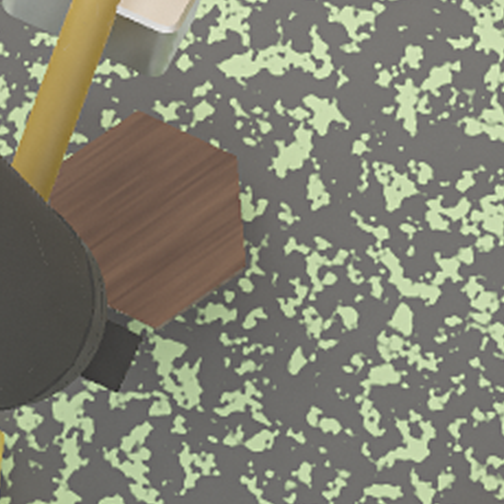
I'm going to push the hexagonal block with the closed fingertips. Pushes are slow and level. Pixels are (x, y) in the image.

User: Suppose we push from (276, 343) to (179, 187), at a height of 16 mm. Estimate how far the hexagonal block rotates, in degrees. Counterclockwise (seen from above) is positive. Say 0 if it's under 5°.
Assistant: 42
